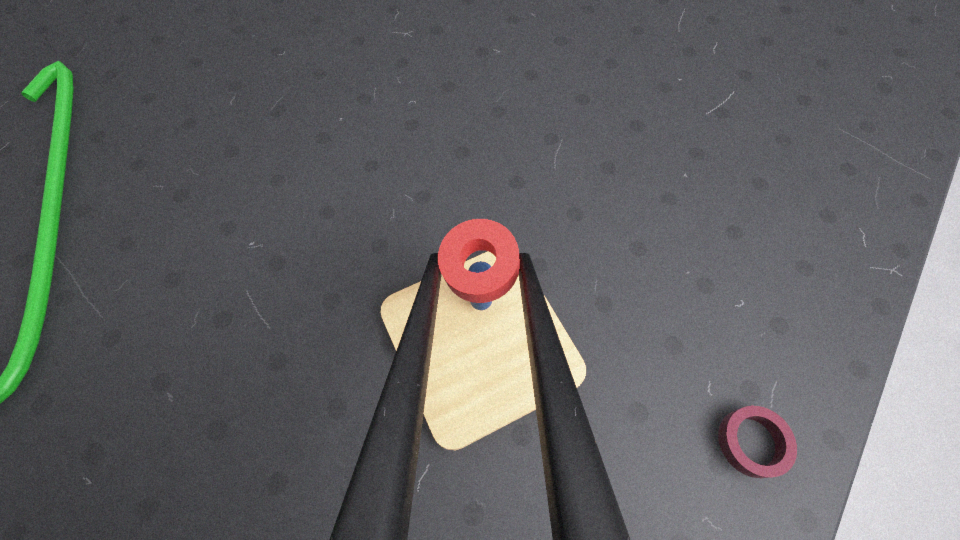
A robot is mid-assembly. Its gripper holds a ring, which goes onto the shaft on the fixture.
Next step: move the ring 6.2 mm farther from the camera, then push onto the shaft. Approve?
Not yet. Swing the ring's rear end 6° right and 5° farther from the camera, pivoting on its lower end. Then make that move, and slide it straight on.
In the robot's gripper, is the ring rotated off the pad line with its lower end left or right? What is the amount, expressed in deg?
6° right
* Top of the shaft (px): x=480, y=270
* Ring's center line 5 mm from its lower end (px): x=479, y=260
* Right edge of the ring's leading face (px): x=519, y=264
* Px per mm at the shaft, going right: 2.7
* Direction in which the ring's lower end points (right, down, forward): [0.11, 0.35, 0.93]
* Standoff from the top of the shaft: 16.1 mm
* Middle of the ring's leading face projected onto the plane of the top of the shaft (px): x=481, y=286
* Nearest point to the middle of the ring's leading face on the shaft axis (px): x=480, y=249
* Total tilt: 8°
